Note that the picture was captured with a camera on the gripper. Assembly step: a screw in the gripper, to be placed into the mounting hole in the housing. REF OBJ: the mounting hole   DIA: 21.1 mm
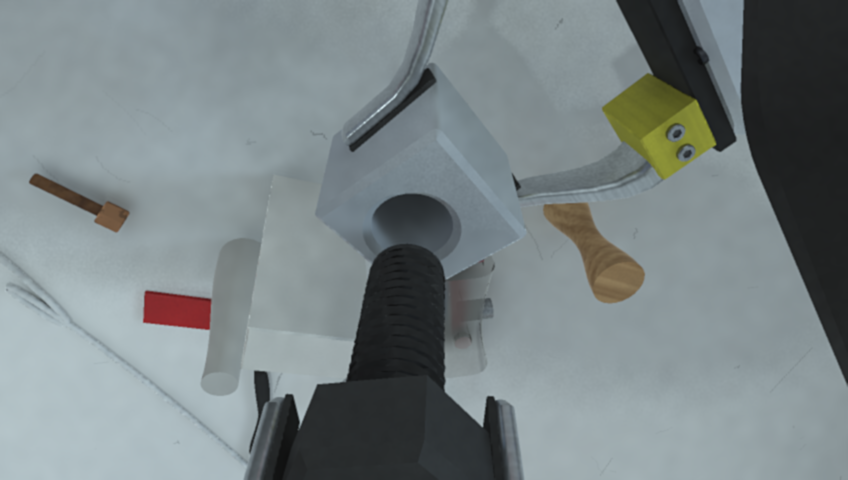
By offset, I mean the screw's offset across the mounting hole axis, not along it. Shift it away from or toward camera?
Toward
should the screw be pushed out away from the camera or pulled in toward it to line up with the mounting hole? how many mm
pulled in toward the camera, 11 mm
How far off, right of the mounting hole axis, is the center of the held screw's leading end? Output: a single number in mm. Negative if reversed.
-1
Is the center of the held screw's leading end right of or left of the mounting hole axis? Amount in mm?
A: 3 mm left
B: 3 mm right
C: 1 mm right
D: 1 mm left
D
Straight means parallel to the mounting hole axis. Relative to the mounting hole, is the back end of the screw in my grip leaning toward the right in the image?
No
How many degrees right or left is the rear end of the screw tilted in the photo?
3.0° left.
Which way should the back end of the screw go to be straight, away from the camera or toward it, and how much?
Away from the camera, 9.8 degrees.
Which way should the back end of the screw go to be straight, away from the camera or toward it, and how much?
Away from the camera, 9.8 degrees.
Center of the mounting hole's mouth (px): [411, 231]
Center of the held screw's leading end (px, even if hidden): [407, 274]
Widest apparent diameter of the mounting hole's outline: 83 px
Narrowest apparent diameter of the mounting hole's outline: 64 px
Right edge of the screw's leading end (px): [442, 275]
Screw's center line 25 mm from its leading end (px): [400, 339]
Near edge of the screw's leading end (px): [407, 244]
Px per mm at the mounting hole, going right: 3.9
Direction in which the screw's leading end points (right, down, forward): [0.03, -0.51, 0.86]
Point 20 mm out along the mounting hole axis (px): [411, 288]
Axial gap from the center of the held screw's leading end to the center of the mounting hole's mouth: 5 mm
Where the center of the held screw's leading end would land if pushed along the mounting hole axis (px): [407, 262]
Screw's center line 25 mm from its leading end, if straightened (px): [406, 352]
